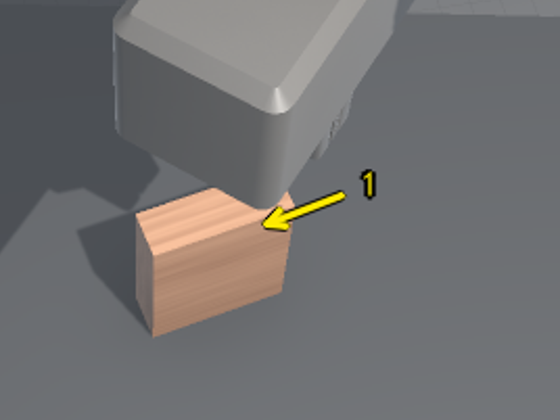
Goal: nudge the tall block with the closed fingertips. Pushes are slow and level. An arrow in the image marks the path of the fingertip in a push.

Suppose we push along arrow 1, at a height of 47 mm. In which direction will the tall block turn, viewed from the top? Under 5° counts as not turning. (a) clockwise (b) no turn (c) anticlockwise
b
